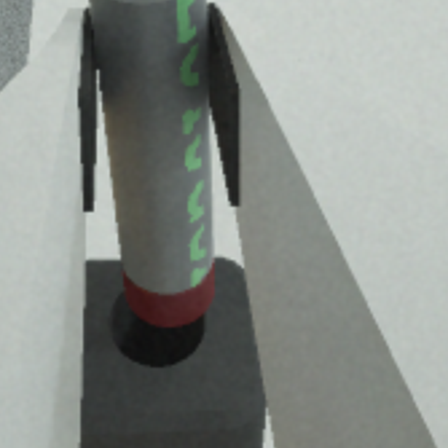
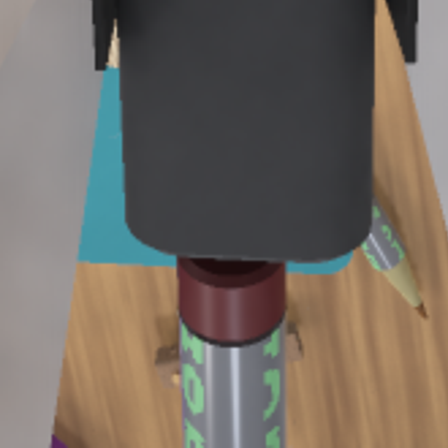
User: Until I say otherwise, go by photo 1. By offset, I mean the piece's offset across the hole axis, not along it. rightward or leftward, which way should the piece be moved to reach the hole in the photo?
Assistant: leftward
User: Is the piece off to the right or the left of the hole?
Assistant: It's off to the right.
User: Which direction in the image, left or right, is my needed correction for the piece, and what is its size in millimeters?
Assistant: Left, 2 mm
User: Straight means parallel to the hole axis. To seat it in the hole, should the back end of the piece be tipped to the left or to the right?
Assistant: right
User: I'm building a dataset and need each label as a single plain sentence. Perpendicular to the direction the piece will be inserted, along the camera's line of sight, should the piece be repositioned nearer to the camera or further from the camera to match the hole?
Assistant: It should be repositioned nearer to the camera.
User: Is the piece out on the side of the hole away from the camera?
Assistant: Yes
